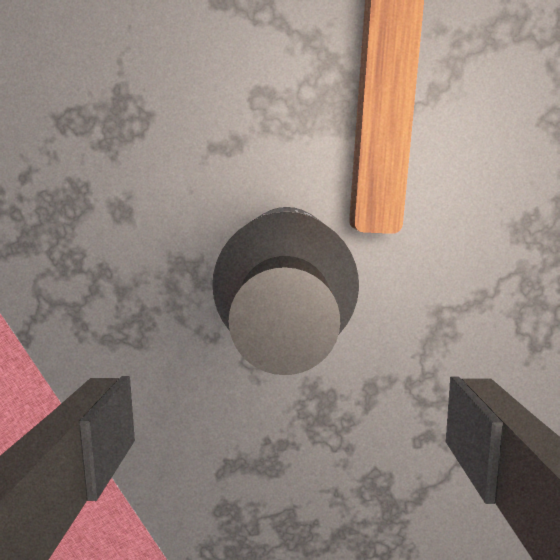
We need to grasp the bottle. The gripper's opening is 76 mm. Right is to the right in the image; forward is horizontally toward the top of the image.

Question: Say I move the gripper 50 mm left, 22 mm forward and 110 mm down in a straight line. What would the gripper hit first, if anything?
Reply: The bottle
